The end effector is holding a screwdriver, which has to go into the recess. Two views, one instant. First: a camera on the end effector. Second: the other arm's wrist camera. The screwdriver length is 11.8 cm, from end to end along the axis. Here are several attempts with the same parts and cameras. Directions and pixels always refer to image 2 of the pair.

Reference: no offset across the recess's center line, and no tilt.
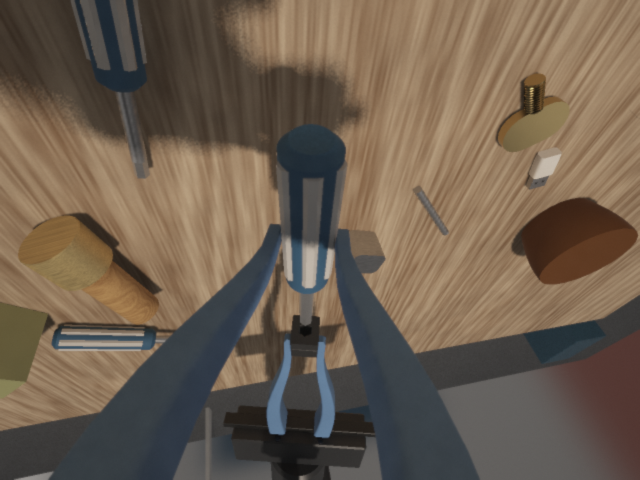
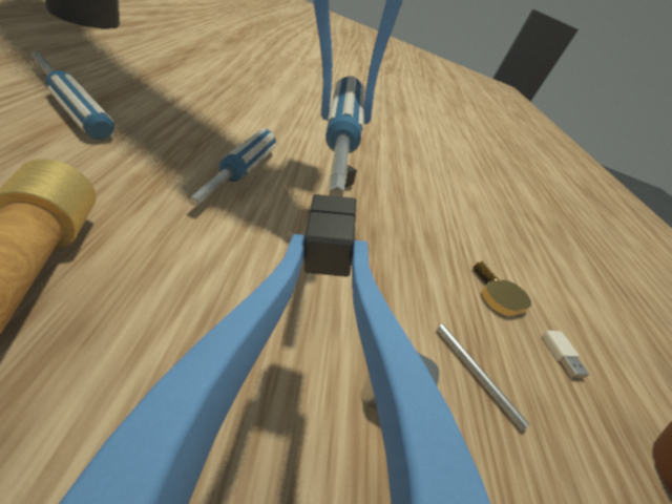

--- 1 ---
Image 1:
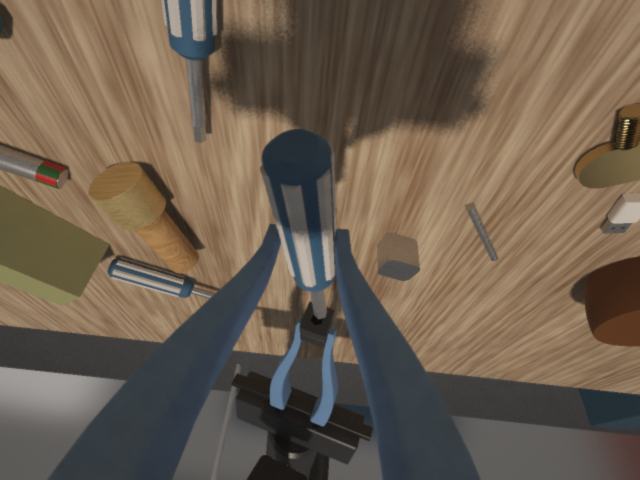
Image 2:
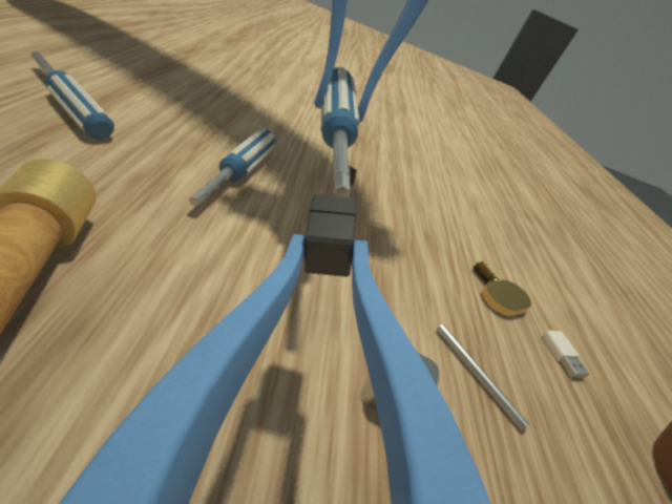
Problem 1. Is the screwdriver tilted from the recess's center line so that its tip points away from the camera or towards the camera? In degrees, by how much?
away, 1.7°

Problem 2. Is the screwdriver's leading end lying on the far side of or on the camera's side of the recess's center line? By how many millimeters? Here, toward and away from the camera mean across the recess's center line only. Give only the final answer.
camera's side, 1 mm

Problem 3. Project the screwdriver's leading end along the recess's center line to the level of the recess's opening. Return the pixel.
(339, 212)

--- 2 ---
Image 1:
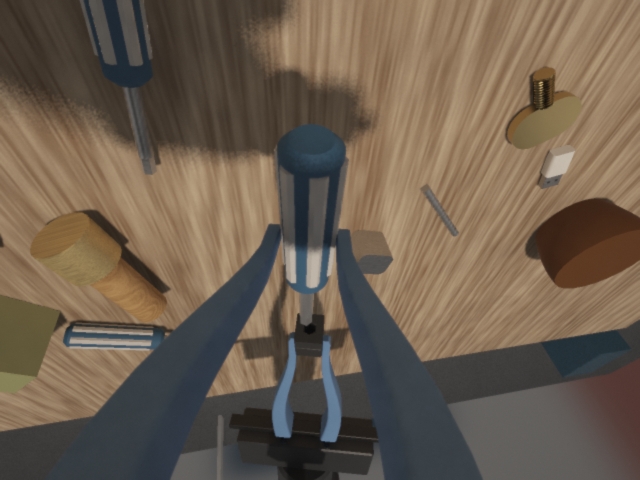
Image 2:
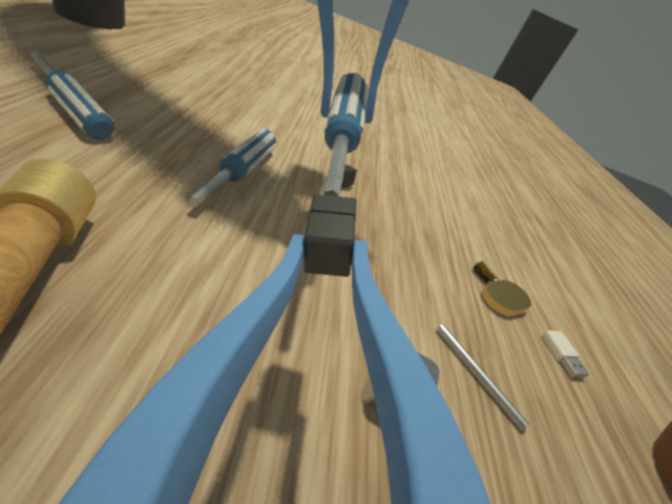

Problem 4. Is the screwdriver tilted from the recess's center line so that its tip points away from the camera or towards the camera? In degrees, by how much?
away, 1.3°

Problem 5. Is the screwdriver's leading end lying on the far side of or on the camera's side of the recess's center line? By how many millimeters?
0 mm

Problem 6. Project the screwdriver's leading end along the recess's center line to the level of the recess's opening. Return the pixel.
(328, 213)

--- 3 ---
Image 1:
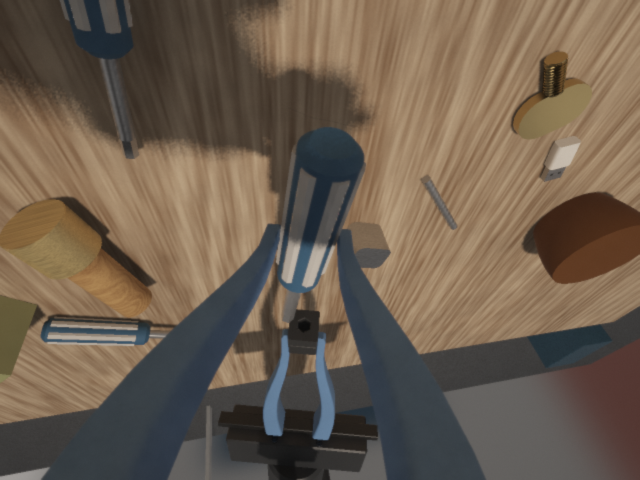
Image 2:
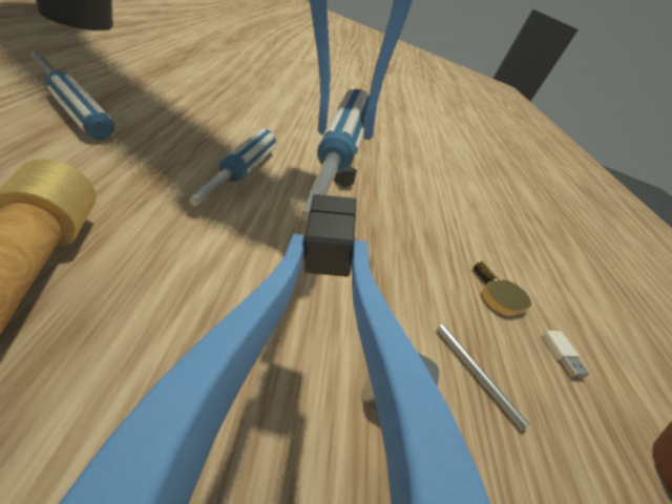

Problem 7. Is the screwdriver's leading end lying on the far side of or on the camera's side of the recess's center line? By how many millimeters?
far side, 4 mm

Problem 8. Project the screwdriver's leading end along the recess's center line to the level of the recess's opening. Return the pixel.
(308, 218)

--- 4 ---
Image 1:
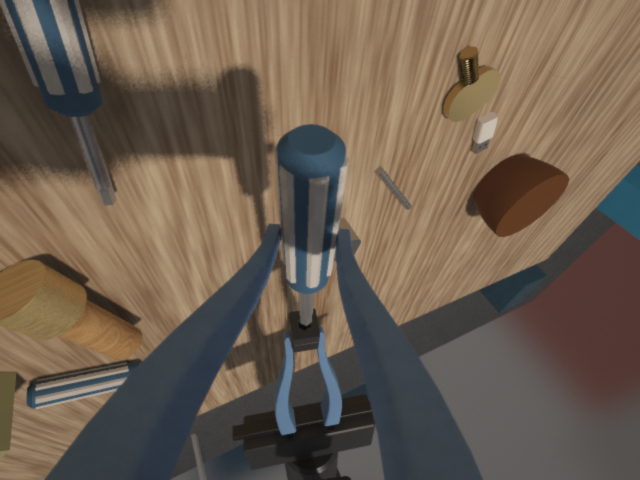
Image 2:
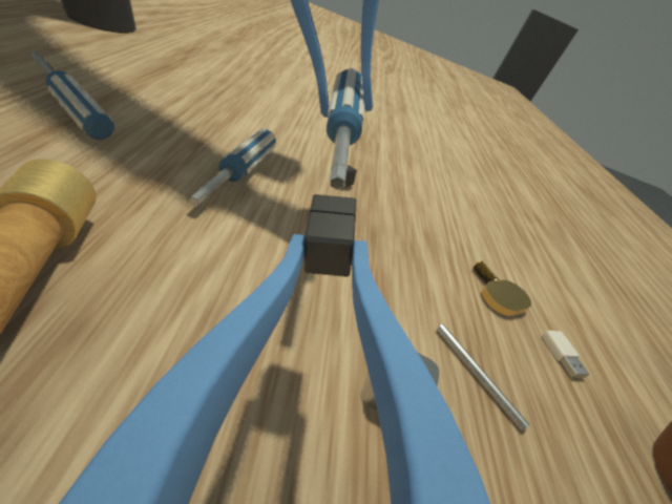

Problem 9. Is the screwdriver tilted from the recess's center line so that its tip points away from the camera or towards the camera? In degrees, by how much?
0.0°

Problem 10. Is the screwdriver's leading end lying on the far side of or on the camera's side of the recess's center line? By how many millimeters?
camera's side, 4 mm

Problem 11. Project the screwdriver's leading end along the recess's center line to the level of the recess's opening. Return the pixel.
(334, 206)

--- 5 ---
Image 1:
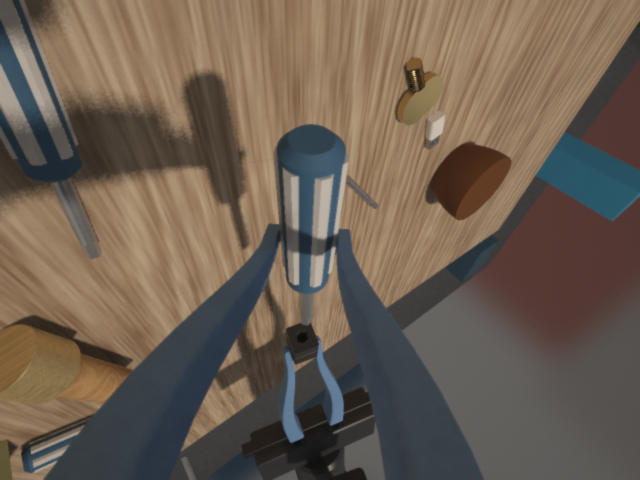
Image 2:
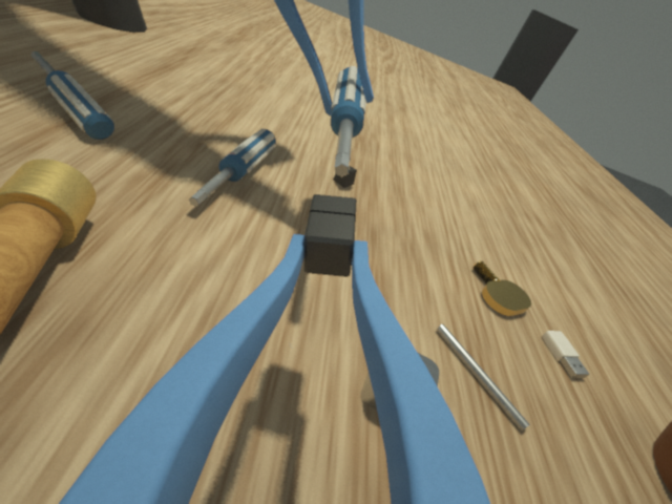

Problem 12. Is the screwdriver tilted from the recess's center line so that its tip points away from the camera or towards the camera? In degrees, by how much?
towards, 0.3°

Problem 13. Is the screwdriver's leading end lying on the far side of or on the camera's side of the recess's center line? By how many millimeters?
camera's side, 2 mm

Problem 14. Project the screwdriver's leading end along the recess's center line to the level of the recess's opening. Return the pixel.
(336, 211)
